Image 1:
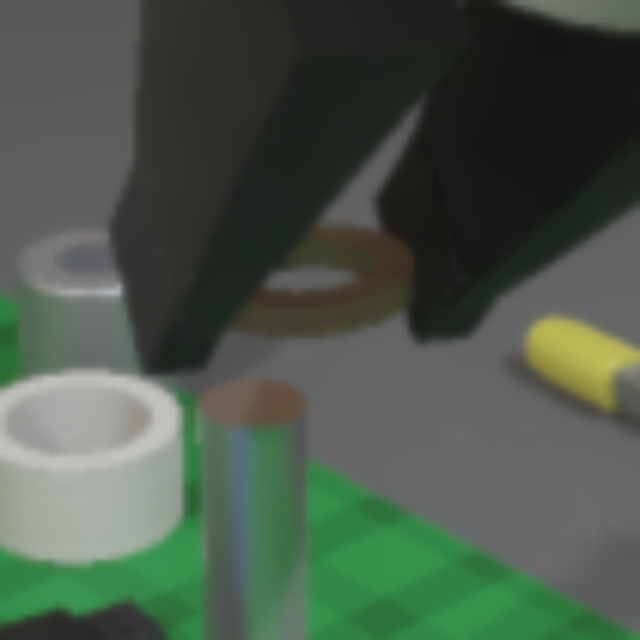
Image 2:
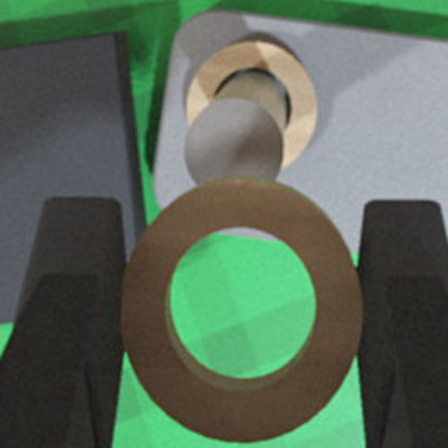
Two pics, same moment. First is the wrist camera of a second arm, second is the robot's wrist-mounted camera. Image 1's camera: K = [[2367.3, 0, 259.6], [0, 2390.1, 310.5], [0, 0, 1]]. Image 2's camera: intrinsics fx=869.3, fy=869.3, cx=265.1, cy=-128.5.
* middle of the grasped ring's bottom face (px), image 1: [305, 294]
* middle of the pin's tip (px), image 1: [252, 403]
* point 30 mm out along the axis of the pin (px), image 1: [249, 187]
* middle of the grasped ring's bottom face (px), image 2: [242, 298]
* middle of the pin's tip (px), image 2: [234, 150]
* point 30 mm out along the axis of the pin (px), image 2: [216, 192]
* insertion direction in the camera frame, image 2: [0.03, 0.17, 0.99]
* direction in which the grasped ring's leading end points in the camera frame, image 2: [0.05, 0.21, 0.98]
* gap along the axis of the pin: 20.7 mm
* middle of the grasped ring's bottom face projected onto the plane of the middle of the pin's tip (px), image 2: [250, 250]
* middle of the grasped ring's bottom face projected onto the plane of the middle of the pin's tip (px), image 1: [306, 445]
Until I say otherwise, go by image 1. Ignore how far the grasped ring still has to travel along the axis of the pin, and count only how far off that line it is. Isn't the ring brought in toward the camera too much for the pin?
Yes
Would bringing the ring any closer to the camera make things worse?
Yes
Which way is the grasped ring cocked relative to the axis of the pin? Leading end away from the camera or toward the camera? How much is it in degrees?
toward, 2°
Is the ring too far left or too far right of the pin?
right
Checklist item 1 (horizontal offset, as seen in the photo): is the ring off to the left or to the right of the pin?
Right
